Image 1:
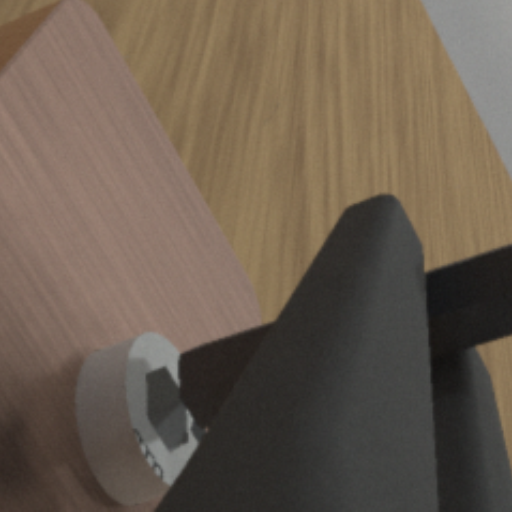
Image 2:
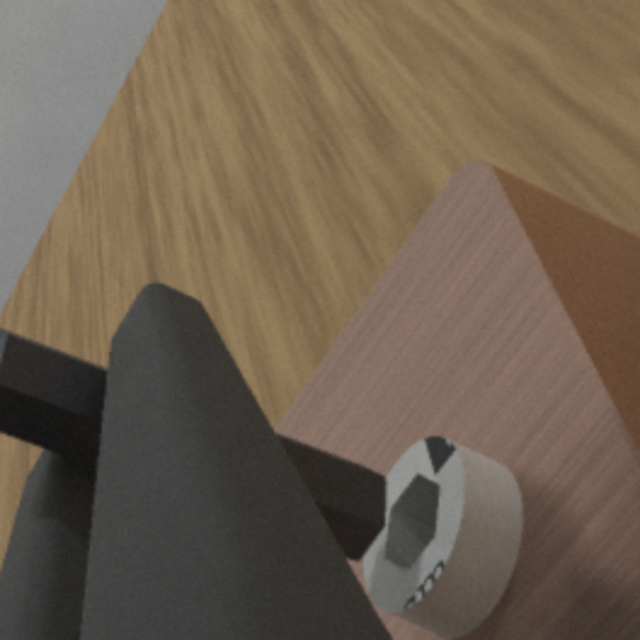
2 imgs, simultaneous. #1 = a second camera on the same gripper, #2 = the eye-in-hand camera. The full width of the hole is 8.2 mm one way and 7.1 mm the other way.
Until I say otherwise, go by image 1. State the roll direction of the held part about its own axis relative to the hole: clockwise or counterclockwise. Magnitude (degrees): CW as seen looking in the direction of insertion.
counterclockwise, 1°
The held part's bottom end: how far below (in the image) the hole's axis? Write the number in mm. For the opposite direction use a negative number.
-1
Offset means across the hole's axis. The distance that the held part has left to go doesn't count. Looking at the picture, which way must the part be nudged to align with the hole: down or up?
Down
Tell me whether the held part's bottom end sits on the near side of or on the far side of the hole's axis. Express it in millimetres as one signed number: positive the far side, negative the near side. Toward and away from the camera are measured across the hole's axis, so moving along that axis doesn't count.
-1
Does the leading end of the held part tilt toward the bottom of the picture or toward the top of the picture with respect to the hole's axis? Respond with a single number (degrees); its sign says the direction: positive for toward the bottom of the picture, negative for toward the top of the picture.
-2
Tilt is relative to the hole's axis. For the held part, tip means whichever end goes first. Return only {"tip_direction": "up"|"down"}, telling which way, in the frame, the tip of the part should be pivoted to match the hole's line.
{"tip_direction": "down"}
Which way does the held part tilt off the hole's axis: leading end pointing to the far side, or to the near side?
far side
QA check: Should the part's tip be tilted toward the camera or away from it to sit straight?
The tip should be tilted 4° toward the camera.
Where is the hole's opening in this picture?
[167, 408]
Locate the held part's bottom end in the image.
[196, 387]
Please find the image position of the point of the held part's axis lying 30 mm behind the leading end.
[504, 290]
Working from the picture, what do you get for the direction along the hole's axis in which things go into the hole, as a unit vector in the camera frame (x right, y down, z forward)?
[-0.91, 0.38, 0.19]
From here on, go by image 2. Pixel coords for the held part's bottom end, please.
[365, 514]
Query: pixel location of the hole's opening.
[411, 522]
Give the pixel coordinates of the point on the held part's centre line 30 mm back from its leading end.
[15, 385]
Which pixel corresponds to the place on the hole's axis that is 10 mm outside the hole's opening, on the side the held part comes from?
[300, 471]
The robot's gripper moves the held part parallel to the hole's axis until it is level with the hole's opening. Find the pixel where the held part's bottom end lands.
[404, 532]
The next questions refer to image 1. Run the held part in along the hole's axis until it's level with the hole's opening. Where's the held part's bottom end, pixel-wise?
[161, 399]
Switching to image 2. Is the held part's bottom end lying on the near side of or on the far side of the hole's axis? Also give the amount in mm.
far side, 1 mm
